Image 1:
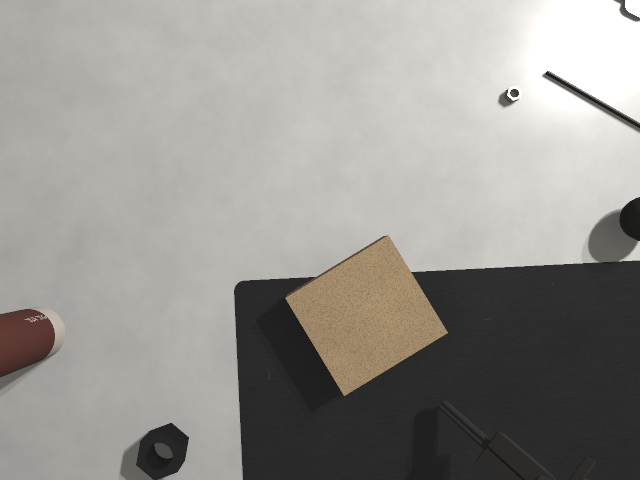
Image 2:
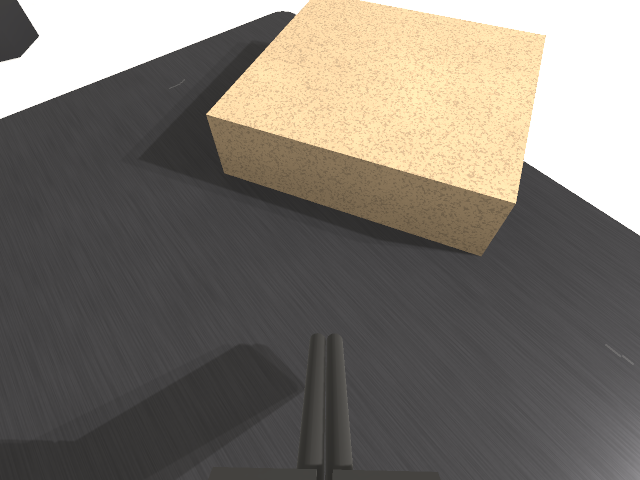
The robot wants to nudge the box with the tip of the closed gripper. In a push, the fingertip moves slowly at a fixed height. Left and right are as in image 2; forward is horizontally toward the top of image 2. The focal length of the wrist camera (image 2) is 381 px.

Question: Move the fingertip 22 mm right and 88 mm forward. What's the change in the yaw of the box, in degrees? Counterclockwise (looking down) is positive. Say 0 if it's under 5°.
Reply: 0
